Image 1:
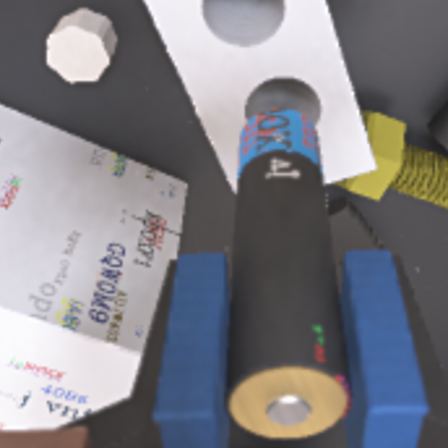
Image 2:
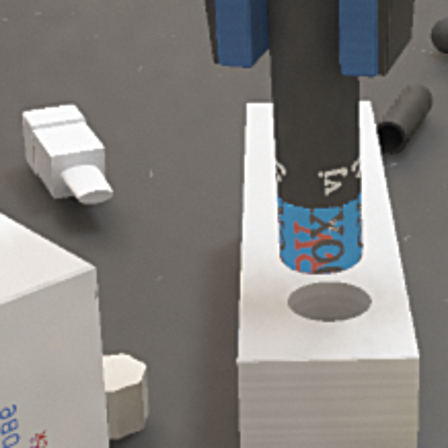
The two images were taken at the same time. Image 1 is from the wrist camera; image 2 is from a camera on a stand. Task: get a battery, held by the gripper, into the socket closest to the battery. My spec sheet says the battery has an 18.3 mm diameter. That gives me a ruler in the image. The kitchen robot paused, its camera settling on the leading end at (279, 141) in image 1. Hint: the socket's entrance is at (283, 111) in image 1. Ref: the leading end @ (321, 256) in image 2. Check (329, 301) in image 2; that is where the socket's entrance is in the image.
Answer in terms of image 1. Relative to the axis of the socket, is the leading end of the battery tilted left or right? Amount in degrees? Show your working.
Leading end at (279, 141)
50 mm back along its center line: (285, 318)
If it were straight, that would be at (291, 311)
The difference has a component of 6.3 px left
At about 6.2 px/mm, that's 6.3 / 6.2 = 1.0 mm
Its rear end leans asin(1.0 / 50) = 1° that way, so its leading end points right
Answer: Right, 1°

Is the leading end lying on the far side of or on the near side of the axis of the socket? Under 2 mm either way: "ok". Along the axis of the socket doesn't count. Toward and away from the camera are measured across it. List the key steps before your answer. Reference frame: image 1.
Image 1: leading end at (279, 141), socket at (283, 111)
Image 2: leading end at (321, 256), socket at (329, 301)
Let g be the gap along the axis, d the offset away from image 1's camera, and s the offset to the right in image 1
s ≈ -1.5 mm
In image 1 it looks 6.8 mm out along the axis: 0.5 g + 0.86 d + 0.01 s = 6.8
In image 2 it looks 9.8 mm out along the axis: 0.88 g - 0.46 d - 0.1 s = 9.8
Solving: g = 11.6 mm, d = 1.2 mm
Answer: ok
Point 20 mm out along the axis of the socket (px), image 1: (287, 157)
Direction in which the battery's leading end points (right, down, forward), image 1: [-0.04, -0.53, 0.84]
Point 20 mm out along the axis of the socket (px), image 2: (329, 219)
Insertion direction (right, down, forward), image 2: [0.01, 0.92, 0.39]
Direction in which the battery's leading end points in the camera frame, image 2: [0.04, 0.91, 0.41]
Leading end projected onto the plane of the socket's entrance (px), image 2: (321, 302)
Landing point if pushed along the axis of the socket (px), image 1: (277, 115)

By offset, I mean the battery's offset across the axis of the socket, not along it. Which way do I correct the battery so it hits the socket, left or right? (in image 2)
right
